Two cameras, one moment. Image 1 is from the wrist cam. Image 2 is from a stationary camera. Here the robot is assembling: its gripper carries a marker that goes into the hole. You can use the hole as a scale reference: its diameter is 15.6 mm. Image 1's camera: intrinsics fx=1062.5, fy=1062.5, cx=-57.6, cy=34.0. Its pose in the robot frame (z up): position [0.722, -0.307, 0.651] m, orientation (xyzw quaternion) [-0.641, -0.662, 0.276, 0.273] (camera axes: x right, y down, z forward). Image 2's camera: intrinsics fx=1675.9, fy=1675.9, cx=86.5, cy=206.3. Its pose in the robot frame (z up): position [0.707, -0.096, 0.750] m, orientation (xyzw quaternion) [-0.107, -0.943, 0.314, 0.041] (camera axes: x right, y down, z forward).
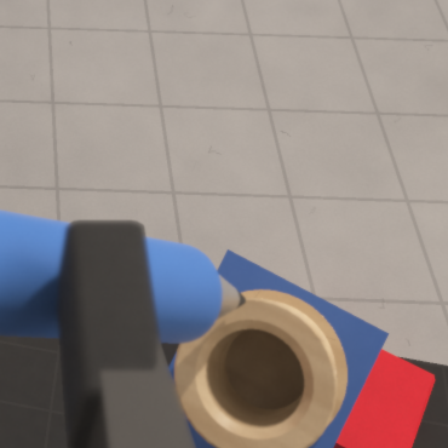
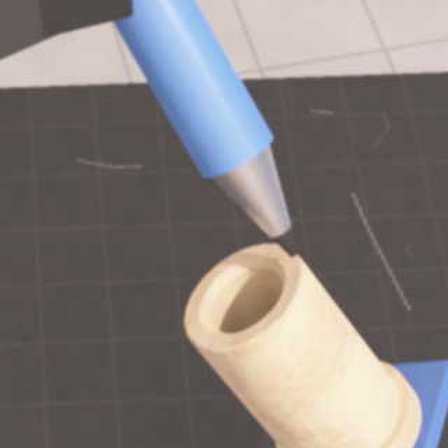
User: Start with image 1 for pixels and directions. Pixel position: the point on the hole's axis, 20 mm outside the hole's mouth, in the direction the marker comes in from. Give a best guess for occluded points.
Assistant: (244, 386)
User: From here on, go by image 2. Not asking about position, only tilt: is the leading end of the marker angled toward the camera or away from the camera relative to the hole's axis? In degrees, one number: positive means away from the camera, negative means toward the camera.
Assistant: -20.0
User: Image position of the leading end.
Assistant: (294, 255)
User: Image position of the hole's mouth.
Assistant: (242, 295)
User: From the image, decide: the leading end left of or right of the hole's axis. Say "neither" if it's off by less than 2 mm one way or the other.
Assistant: Right
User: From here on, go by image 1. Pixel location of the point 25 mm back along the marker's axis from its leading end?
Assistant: (165, 291)
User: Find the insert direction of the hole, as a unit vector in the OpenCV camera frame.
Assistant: [0.33, 0.24, 0.91]
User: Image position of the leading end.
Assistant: (241, 300)
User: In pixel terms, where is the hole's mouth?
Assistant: (253, 378)
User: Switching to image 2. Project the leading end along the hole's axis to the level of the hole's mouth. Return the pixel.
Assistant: (298, 261)
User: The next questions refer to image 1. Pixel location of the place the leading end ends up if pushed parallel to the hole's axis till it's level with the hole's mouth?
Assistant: (242, 300)
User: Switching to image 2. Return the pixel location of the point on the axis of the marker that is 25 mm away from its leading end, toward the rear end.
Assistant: (228, 140)
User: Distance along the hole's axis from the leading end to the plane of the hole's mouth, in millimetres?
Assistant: 1.7 mm
